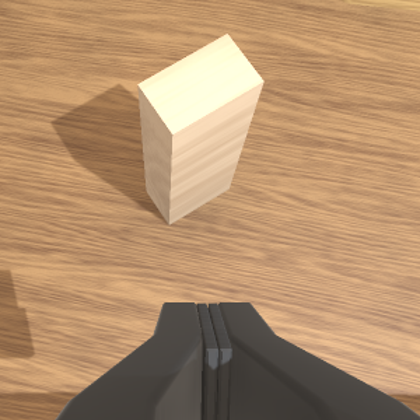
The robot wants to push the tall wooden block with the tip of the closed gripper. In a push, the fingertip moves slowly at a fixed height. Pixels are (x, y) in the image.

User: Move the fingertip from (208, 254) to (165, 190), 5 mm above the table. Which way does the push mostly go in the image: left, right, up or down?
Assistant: up

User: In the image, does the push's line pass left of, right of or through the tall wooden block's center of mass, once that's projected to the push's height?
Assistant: Left of it

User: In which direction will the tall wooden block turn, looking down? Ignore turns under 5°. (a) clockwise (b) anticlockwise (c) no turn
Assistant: a
